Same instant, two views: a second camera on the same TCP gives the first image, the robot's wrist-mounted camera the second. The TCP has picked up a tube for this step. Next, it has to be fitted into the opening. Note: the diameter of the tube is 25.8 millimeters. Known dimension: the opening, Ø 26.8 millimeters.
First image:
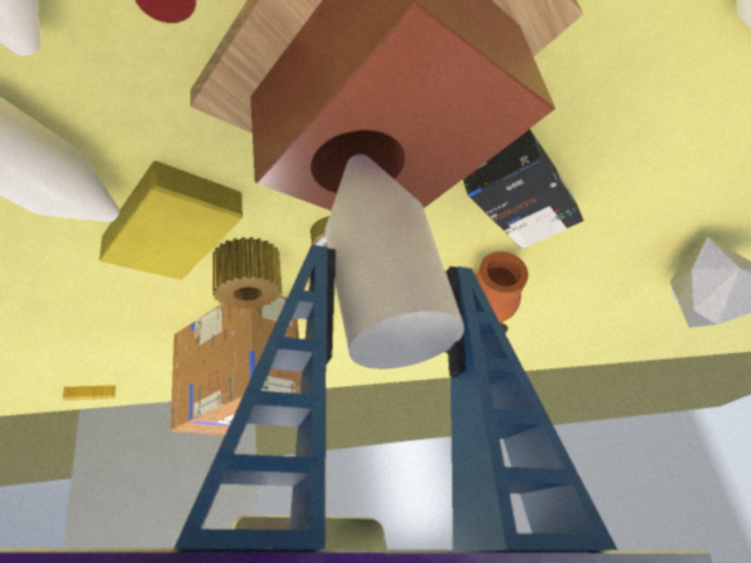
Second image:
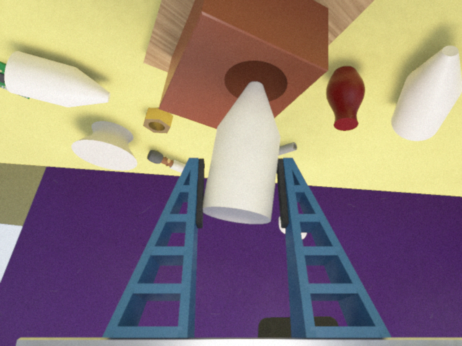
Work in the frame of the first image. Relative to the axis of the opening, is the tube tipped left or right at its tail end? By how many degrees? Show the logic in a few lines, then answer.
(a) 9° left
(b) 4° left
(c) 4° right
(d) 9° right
Tip at (358,163)
50 mm back along its center line: (399,316)
If it were straight, that would be at (387,327)
The difference has a component of 13.9 px right
At about 4.36 px/mm, that's 13.9 / 4.36 = 3.2 mm
Its tail end leans asin(3.2 / 50) = 4° that way, so its tip points left
So: c

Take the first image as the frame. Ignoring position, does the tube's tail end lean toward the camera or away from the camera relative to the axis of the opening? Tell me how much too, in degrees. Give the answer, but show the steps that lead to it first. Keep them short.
Tip at (358,163)
50 mm back along its center line: (399,316)
If it were straight, that would be at (387,327)
The difference has a component of 7.1 px toward the camera
At about 1.75 px/mm, that's 7.1 / 1.75 = 4.1 mm
Its tail end leans asin(4.1 / 50) = 5° that way, so its tip points away from the camera
So: Toward, 5°

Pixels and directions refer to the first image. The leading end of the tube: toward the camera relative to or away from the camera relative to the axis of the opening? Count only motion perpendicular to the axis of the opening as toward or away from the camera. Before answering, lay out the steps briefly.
The first image: tip at (358,163), opening at (358,164)
The second image: tip at (255,86), opening at (255,83)
Let g be the gap along the axis, d the offset away from the first image's camera, and s the offset to the right in the first image
s ≈ 0.2 mm
In the first image it looks -0.4 mm out along the axis: 0.76 g + 0.65 d = -0.4
In the second image it looks 1.0 mm out along the axis: 0.77 g - 0.6 d + 0.24 s = 1.0
Solving: g = 0.4 mm, d = -1.1 mm
So: Toward
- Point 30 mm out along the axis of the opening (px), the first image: (373,255)
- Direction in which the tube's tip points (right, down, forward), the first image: [-0.19, -0.82, 0.54]
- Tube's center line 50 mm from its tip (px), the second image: (238,198)
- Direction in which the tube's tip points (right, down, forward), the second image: [0.16, -0.94, 0.31]
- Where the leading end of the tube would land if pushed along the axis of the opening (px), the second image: (255,85)
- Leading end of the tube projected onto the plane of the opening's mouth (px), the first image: (358,162)
